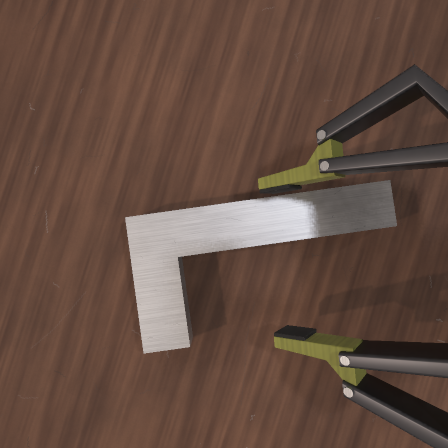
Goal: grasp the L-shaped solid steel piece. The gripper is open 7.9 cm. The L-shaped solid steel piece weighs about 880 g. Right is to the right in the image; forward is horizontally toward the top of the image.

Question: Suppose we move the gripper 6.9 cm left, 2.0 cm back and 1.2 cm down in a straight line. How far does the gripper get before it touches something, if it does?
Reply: About 1.0 cm
